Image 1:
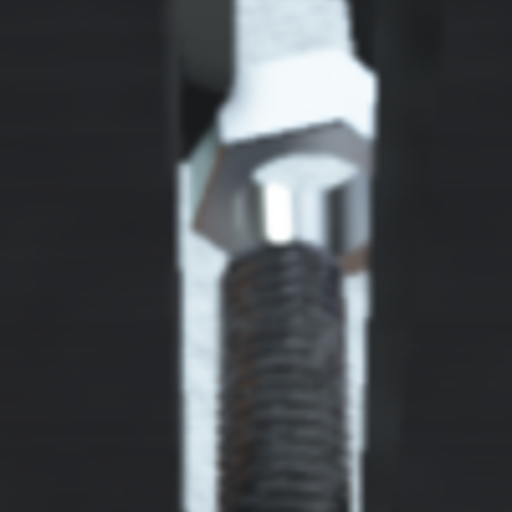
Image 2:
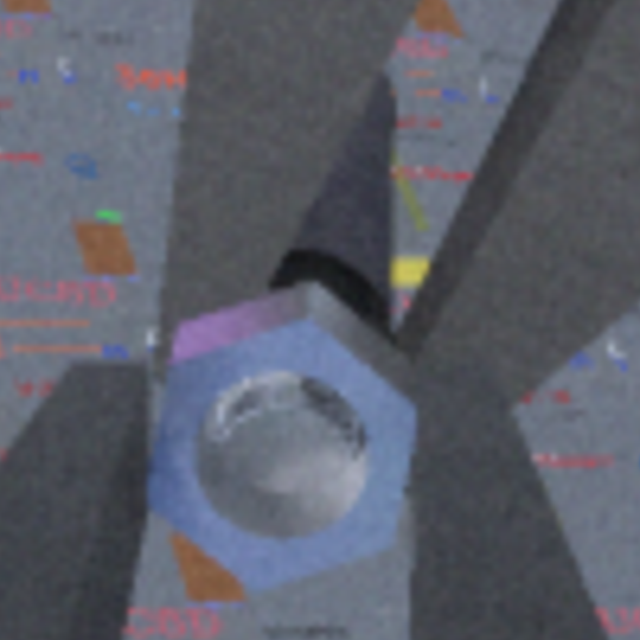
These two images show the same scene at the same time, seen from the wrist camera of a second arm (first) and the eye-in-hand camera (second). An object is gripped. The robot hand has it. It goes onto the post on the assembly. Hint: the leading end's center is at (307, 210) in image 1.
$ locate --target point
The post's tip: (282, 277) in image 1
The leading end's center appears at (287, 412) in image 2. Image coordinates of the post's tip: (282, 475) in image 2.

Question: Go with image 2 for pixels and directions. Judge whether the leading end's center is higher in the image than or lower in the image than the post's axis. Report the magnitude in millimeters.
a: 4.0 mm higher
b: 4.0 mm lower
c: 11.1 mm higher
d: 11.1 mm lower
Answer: a
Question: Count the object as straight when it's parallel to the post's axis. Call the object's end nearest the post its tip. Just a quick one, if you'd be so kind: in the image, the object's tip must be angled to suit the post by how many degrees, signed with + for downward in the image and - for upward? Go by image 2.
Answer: +5°
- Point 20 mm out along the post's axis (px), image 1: (280, 56)
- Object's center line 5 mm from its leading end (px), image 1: (303, 157)
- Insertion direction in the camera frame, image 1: [0.00, 0.81, -0.59]
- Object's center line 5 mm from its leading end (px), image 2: (283, 444)
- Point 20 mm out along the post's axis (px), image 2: (269, 587)
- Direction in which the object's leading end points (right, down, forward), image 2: [0.00, -0.18, 0.98]
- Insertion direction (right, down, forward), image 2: [-0.01, -0.10, 0.99]
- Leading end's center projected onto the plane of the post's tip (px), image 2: (288, 401)
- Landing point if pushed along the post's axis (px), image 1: (307, 236)
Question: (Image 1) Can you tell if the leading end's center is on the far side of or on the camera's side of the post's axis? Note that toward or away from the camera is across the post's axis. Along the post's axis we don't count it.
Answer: Camera's side
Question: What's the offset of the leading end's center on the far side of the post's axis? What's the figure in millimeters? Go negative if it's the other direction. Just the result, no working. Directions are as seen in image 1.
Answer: -3.7
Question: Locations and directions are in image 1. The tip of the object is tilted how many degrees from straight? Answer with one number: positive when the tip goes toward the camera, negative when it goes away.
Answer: +5°
